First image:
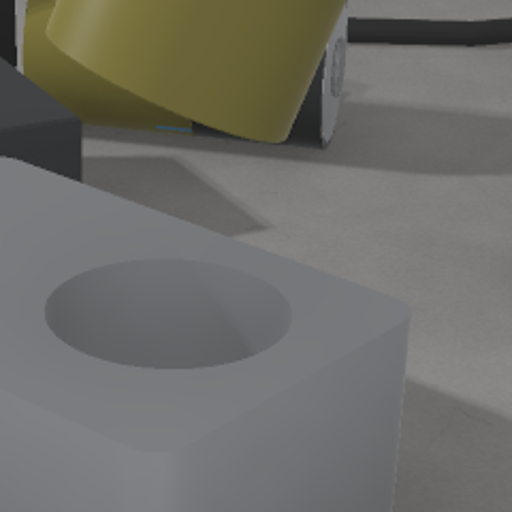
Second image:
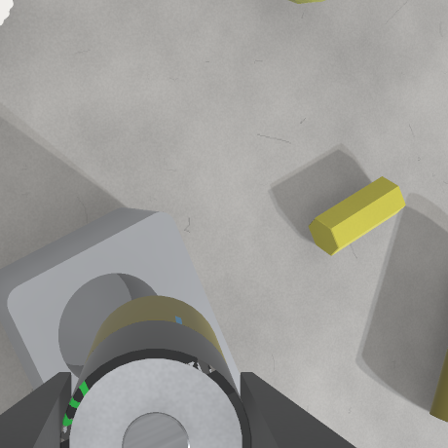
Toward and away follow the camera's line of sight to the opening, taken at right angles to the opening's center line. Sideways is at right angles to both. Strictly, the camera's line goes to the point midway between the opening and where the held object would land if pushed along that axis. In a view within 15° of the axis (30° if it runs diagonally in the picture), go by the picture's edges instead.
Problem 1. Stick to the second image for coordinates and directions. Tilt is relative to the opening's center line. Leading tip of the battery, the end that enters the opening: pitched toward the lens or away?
Away

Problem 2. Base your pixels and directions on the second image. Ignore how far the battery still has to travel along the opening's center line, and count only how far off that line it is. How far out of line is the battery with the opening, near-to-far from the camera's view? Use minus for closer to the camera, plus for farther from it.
+0.8 mm

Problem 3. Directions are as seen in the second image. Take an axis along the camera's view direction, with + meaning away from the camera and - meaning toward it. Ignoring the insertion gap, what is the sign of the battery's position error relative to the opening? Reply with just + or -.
+

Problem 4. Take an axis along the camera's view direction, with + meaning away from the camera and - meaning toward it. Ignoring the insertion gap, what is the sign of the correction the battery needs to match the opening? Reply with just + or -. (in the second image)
-

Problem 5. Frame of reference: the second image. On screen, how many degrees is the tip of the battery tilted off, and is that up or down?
11.5°, up

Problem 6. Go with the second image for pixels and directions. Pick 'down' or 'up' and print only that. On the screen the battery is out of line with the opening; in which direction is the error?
down

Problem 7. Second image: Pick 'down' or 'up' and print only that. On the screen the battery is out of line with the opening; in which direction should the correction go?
up
